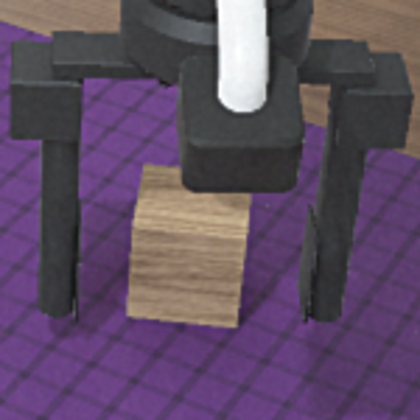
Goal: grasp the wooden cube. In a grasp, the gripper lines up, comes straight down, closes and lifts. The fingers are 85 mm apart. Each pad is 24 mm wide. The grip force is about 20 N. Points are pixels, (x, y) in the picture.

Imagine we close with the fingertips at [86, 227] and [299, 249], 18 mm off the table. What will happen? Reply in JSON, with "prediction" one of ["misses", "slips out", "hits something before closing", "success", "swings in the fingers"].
{"prediction": "success"}
